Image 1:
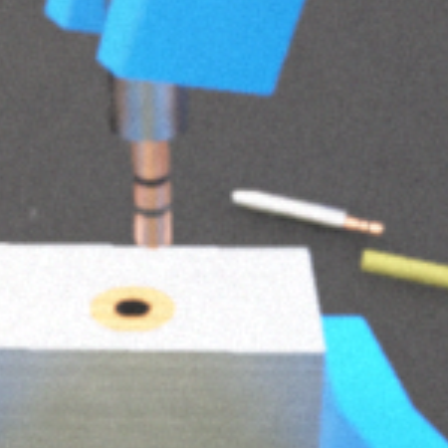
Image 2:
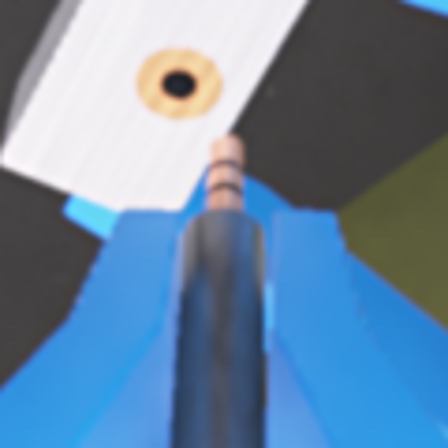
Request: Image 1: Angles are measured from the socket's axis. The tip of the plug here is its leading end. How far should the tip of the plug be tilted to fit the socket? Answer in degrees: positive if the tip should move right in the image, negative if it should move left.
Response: -2.0°

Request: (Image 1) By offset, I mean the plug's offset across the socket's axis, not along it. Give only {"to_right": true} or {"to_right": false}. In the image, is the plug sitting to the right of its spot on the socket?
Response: {"to_right": true}

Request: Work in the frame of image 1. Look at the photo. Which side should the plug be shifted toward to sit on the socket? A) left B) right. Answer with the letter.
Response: A

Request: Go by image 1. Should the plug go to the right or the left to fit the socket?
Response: It should go to the left.

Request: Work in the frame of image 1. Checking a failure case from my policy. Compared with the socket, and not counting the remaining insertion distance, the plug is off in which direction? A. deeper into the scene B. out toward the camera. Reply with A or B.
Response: B

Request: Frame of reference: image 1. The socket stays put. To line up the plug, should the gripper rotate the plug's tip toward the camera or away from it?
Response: Rotate the tip 2.1° toward the camera.

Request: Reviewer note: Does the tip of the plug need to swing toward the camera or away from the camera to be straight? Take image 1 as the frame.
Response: The tip needs to swing 2.1° toward the camera.
